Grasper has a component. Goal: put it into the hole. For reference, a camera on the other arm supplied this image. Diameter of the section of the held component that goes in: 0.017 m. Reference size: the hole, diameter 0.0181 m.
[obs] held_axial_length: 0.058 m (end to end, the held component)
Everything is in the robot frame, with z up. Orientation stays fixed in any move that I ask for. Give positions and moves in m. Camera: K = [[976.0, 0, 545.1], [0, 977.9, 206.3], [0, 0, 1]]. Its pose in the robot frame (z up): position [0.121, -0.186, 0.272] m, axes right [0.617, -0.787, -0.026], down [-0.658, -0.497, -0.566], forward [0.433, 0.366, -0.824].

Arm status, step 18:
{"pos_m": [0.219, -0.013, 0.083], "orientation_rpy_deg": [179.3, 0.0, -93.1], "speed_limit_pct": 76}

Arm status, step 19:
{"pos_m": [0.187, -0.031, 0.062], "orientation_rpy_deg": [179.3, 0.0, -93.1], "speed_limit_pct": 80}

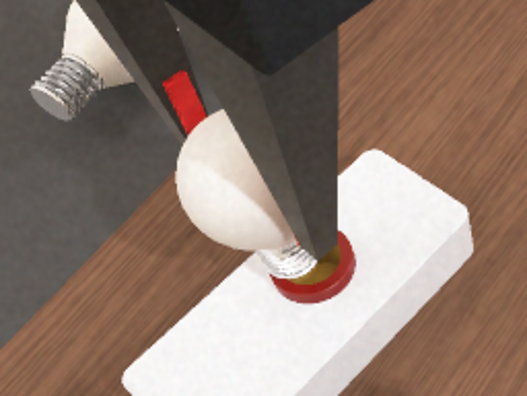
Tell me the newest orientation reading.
[179.3, 0.0, -93.1]
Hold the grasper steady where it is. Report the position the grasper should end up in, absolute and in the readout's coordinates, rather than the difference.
[0.187, -0.031, 0.062]
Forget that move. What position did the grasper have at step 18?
[0.219, -0.013, 0.083]
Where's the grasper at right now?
[0.187, -0.031, 0.062]
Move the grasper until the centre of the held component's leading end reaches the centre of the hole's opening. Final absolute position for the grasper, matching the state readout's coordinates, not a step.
[0.191, -0.032, 0.056]
